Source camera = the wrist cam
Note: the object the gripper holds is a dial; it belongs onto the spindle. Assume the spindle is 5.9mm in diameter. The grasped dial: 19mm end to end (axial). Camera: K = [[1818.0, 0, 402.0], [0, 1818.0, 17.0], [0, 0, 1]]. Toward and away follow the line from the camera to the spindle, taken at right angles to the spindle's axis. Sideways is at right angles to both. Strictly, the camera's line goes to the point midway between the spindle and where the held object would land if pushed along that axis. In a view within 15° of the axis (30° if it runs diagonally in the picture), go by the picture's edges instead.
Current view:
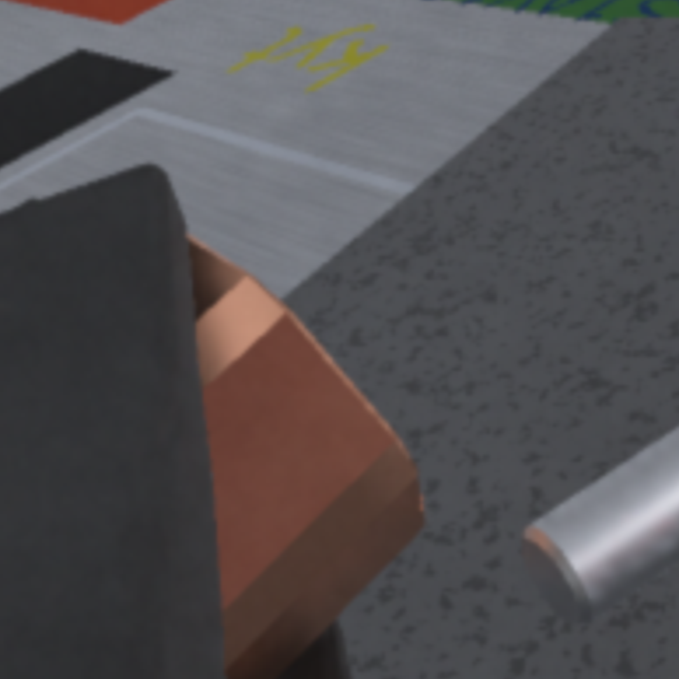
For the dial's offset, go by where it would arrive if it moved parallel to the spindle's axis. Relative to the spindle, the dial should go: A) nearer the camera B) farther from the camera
A

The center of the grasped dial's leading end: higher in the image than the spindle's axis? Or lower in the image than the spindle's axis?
Higher

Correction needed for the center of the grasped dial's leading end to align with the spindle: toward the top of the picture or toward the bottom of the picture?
Down

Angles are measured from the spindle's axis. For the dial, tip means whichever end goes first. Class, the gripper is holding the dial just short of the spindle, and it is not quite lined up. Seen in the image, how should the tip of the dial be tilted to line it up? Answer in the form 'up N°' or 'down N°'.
down 13°

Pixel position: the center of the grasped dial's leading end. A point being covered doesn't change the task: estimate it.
[294, 371]

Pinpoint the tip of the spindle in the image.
[549, 580]

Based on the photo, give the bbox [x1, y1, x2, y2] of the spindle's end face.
[521, 539, 578, 622]

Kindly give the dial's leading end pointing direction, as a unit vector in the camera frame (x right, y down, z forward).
[0.70, -0.62, 0.35]

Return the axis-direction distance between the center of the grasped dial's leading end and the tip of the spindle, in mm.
4

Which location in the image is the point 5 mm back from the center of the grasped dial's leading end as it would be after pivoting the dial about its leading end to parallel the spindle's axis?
[220, 414]

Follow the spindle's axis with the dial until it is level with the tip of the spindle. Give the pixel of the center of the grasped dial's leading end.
[352, 338]
